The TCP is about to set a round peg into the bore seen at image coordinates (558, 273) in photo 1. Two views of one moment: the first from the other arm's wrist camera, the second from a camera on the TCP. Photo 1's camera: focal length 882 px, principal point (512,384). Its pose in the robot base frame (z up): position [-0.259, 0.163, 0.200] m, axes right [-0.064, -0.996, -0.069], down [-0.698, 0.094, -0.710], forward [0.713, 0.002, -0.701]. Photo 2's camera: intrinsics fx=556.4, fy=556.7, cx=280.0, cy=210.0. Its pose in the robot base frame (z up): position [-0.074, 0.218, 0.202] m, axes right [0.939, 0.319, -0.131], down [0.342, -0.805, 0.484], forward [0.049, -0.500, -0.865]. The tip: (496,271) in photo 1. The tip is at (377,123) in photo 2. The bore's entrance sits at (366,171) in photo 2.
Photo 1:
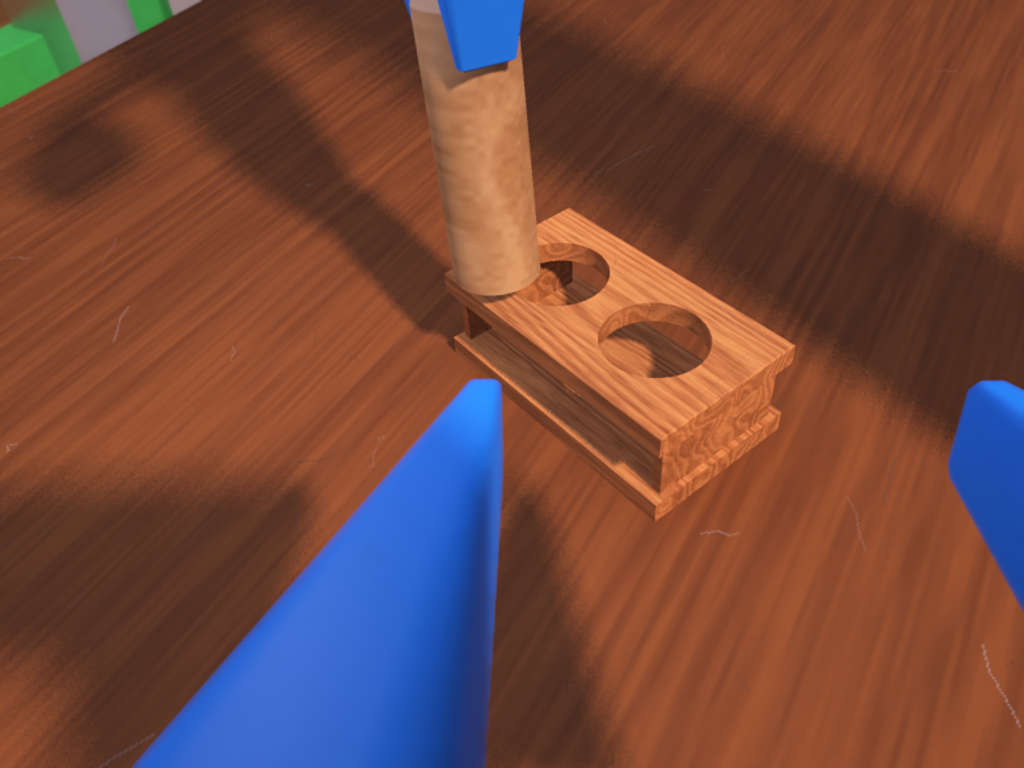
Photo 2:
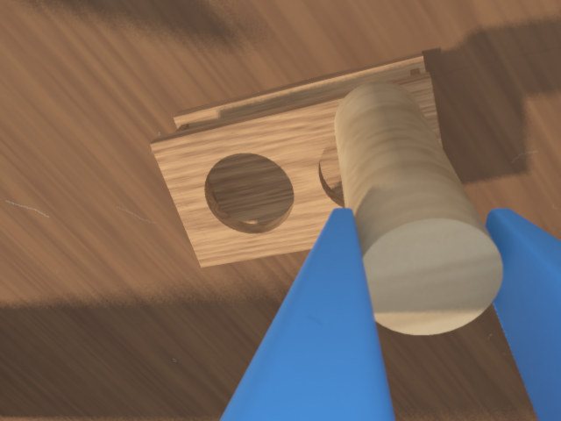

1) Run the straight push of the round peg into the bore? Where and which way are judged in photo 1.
No. Tilt the round peg's tail end 5° toward the camera, pivoting on its tip. Move the round peg 18.4 mm right and 5.1 mm away from the camera. Then guide it straight in.
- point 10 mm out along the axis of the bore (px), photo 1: (557,246)
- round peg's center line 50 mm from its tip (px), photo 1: (476,108)
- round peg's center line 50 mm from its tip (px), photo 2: (403,204)
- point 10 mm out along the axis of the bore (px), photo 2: (366,184)
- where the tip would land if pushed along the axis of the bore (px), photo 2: (377,116)
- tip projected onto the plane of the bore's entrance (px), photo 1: (498,287)
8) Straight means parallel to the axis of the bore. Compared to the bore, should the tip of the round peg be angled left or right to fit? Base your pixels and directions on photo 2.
Right.
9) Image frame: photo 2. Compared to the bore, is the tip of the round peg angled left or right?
Left.
